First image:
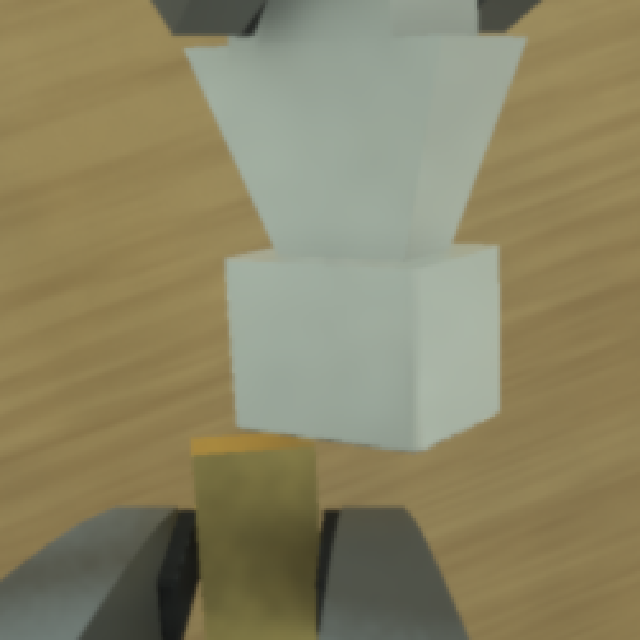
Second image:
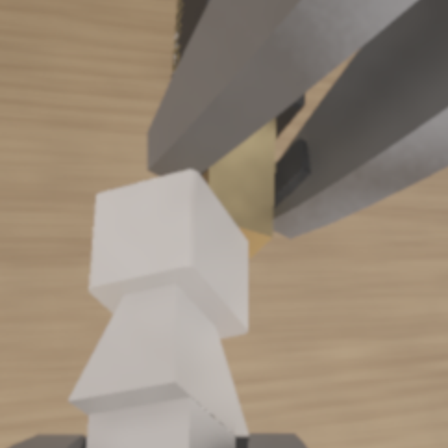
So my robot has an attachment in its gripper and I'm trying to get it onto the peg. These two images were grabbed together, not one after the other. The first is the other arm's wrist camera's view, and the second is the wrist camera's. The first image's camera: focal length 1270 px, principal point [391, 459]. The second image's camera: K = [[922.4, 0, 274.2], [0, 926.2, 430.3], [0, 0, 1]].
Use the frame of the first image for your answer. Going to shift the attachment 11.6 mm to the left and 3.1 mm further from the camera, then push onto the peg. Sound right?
Not yet. Swing the attachment's rear end 3.2° further from the camera, pivoting on its leading end. Turn it 41.1° anticlockwise, as seen from its rear end. Then make that move, and slide it straight on.
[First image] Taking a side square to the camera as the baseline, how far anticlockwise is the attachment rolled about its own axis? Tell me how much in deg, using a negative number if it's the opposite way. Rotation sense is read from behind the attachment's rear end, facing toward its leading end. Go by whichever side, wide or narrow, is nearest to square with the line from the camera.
-32.7
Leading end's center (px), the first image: [369, 420]
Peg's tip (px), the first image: [251, 442]
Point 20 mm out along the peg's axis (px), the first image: [238, 237]
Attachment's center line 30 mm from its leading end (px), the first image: [357, 98]
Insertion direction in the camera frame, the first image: [0.03, 0.97, 0.23]
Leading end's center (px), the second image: [175, 219]
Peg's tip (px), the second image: [229, 238]
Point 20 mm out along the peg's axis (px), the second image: [224, 349]
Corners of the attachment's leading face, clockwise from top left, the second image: [93, 193], [195, 166], [250, 243], [158, 264]
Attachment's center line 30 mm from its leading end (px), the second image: [168, 397]
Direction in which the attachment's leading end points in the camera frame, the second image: [-0.01, -0.93, 0.38]
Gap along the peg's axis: 2.3 mm
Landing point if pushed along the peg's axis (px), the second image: [176, 206]
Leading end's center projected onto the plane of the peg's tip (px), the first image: [370, 443]
